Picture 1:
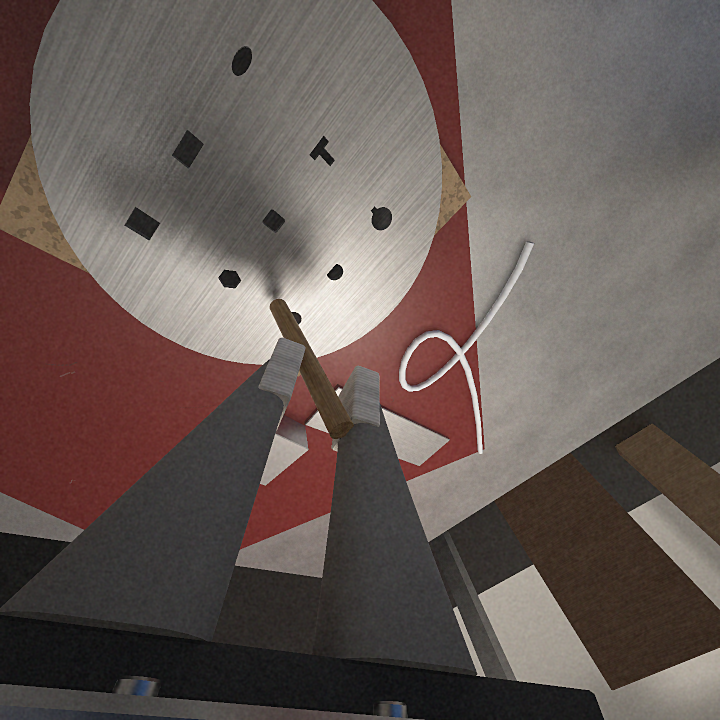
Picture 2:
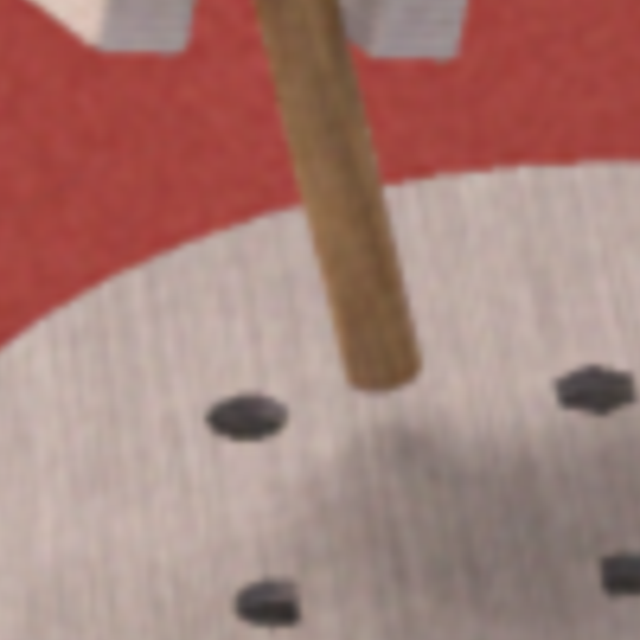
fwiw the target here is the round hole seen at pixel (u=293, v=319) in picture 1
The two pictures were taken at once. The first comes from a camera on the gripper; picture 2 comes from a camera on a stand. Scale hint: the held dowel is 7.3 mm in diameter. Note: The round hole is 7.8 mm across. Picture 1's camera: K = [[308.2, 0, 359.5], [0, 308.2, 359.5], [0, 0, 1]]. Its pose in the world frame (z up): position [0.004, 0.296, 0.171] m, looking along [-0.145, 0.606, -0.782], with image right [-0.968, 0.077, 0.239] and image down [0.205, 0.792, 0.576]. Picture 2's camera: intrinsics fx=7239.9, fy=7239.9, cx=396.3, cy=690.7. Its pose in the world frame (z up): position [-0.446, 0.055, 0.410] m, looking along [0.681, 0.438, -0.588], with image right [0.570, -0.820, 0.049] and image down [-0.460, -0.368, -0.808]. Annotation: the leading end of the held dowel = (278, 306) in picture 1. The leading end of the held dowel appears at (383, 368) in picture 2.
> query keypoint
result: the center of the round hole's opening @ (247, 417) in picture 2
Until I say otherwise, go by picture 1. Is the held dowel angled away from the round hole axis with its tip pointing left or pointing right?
Left
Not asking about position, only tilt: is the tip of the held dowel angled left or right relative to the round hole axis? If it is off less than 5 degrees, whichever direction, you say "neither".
Left
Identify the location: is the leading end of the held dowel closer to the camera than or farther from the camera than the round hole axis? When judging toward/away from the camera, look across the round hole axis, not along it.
Closer
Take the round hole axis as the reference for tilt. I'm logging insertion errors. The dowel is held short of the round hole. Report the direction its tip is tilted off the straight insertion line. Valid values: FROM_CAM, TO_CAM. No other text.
TO_CAM
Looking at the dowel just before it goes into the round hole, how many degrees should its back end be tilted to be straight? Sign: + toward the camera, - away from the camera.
+4.7°
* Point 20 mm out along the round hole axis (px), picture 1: (299, 343)
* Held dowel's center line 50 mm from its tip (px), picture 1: (319, 387)
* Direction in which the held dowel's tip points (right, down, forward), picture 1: [-0.44, -0.63, 0.64]
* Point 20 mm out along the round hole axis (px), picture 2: (239, 234)
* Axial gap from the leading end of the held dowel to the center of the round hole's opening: 7.0 mm
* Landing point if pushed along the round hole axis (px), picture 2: (386, 431)
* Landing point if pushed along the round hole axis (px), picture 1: (276, 298)
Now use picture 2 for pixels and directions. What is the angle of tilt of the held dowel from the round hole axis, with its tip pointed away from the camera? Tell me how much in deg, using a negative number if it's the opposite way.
4.2
